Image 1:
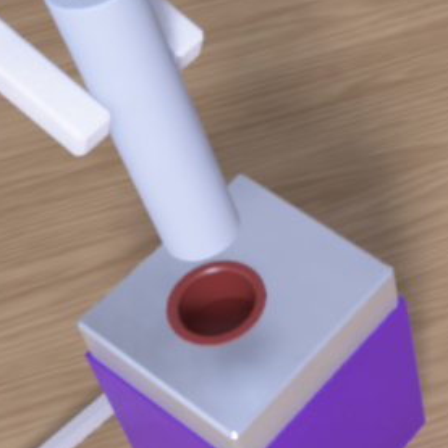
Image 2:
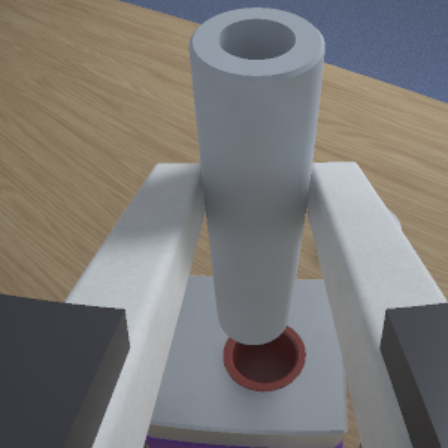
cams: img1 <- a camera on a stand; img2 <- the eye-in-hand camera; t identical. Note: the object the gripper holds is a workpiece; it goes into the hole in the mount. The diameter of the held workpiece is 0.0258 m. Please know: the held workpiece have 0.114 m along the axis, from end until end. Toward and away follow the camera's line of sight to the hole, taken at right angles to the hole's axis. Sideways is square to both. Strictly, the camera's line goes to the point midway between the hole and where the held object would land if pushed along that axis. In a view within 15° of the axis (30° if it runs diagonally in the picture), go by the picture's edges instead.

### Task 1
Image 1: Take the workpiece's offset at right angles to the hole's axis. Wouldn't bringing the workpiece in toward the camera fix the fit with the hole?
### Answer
Yes

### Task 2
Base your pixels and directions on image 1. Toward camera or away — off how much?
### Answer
3.5 mm away from the camera.

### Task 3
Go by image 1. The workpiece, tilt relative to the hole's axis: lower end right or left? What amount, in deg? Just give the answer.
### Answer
Right, 3°

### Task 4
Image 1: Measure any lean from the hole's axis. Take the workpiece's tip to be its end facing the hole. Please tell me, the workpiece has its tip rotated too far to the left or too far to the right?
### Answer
Too far to the right.

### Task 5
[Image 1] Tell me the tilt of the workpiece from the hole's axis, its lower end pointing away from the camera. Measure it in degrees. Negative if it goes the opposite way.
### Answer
-4

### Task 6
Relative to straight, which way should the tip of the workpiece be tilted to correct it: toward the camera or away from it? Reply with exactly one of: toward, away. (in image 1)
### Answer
away
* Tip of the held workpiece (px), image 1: (201, 229)
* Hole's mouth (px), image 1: (216, 301)
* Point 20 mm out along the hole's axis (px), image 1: (205, 269)
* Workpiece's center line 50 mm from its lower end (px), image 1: (157, 131)
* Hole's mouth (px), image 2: (264, 353)
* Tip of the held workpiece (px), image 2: (253, 312)
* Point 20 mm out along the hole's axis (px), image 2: (265, 332)
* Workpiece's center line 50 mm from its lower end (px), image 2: (255, 235)
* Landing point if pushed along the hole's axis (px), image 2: (253, 356)
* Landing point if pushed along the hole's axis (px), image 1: (222, 290)
